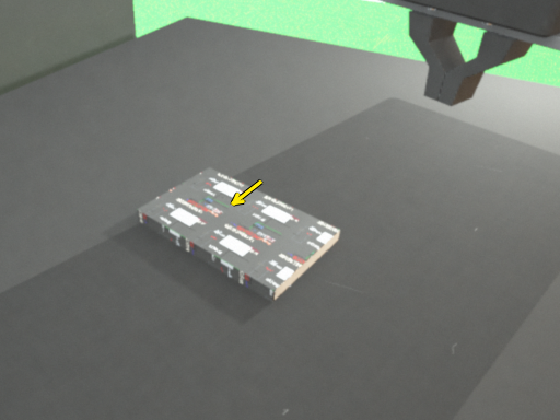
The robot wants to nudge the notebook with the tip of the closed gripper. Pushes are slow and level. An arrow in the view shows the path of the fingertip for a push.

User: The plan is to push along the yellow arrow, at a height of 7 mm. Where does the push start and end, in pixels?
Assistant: From (260, 182) to (233, 203)

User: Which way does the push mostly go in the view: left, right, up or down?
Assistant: left

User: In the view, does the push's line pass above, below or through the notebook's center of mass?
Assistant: Above it

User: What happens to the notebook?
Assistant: It slides, and turns counterclockwise by about 10° (seen from above).
